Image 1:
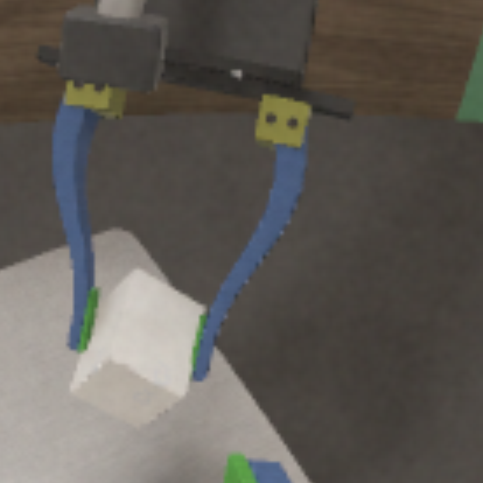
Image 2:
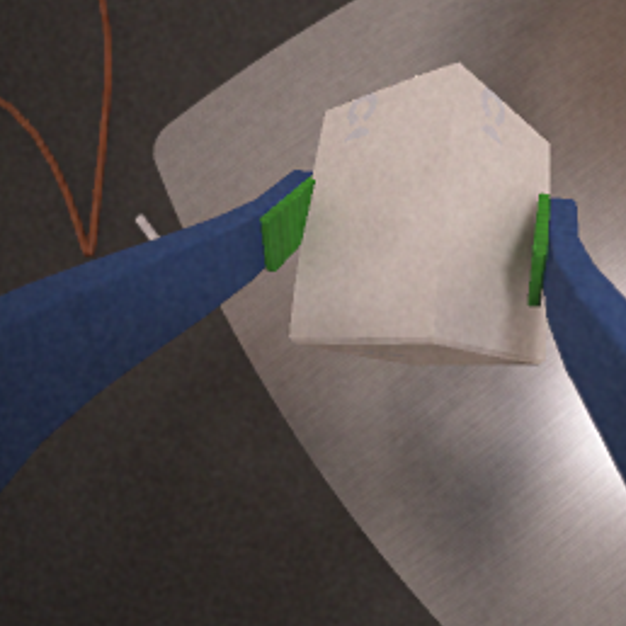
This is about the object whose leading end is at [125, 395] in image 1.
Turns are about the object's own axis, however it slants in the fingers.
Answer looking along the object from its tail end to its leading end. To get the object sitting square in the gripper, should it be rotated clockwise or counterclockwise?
Clockwise
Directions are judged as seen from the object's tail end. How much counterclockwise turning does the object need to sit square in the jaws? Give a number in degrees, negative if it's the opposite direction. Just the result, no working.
-30.9
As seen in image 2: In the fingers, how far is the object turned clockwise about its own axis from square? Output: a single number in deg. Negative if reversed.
-30.9
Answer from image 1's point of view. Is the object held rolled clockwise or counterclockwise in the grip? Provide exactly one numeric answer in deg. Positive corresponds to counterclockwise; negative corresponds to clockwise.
-30.9
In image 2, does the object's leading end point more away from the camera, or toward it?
Away
